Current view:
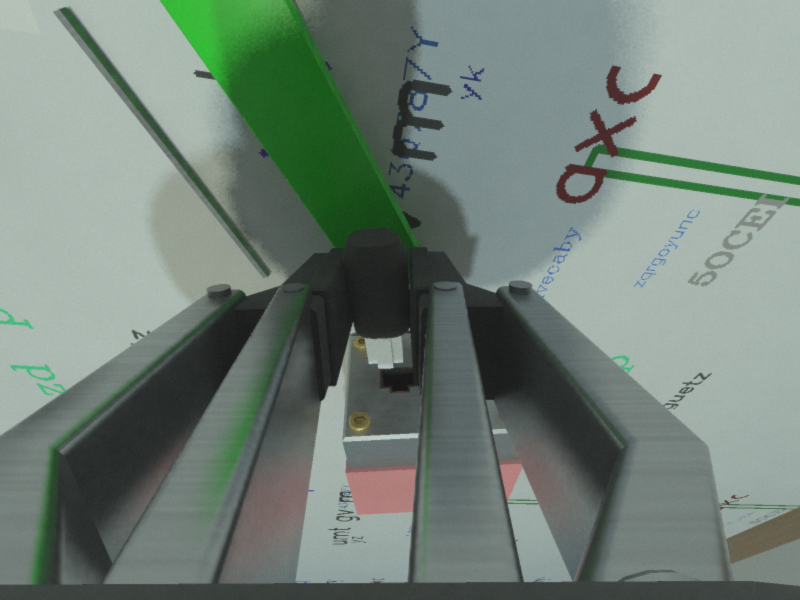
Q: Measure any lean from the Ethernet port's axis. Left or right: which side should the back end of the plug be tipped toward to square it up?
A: Right
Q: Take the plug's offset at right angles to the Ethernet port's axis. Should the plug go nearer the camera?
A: Yes
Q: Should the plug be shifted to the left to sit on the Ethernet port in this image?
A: No
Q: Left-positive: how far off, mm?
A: 4.1 mm
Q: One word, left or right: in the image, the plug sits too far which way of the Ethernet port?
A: left
